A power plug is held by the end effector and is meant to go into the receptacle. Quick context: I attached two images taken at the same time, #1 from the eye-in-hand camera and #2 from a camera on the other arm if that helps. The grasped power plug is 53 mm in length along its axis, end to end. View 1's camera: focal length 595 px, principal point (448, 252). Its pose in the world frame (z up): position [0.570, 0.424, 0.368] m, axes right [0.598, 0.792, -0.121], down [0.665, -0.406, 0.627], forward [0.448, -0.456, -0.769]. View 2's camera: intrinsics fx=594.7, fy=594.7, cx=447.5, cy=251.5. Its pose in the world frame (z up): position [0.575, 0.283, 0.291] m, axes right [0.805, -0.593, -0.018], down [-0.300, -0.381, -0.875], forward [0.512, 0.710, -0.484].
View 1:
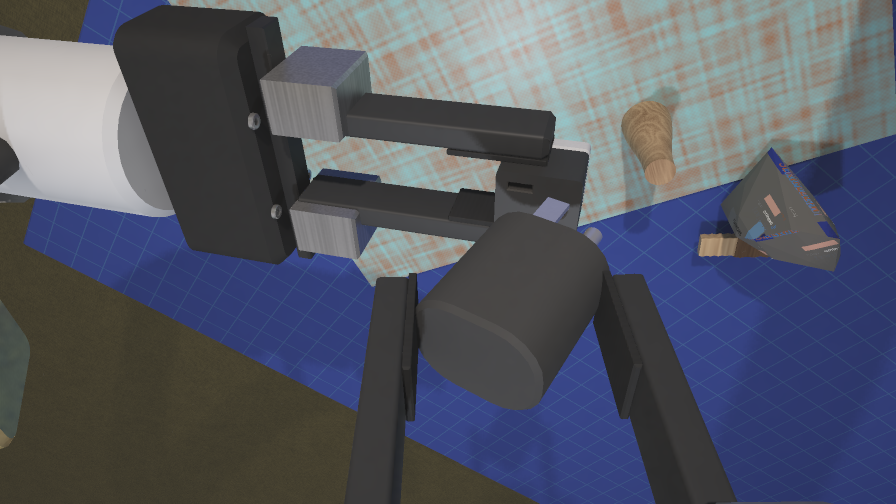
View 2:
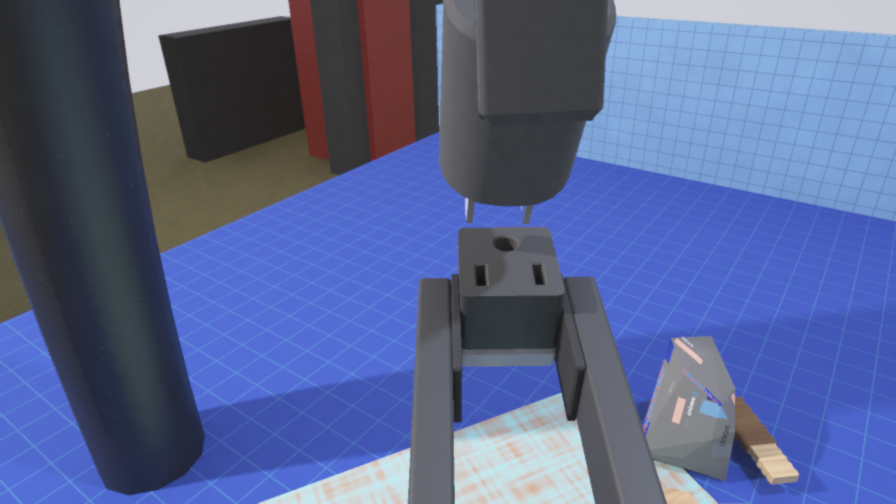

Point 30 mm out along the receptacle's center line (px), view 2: (516, 139)

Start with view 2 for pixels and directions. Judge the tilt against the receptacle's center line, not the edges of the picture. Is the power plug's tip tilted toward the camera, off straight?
No.

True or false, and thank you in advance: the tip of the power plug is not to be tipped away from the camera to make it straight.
True
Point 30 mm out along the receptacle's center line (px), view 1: (515, 274)
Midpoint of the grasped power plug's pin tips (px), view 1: (574, 226)

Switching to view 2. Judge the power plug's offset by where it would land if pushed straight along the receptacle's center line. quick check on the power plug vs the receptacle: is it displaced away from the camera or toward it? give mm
away from the camera, 12 mm
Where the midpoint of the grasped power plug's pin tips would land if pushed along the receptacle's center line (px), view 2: (494, 228)
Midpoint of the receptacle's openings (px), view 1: (536, 208)
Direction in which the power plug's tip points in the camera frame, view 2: [-0.03, 0.57, 0.82]
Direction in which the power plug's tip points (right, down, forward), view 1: [0.55, -0.57, 0.61]
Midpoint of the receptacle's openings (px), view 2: (508, 259)
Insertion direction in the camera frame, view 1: [0.28, -0.61, 0.74]
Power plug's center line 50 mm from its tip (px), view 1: (479, 349)
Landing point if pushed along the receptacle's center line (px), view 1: (578, 207)

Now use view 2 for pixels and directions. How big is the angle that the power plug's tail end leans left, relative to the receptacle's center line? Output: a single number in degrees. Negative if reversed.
-4
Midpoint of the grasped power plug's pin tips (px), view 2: (495, 196)
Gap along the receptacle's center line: 9 mm
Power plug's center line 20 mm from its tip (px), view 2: (505, 133)
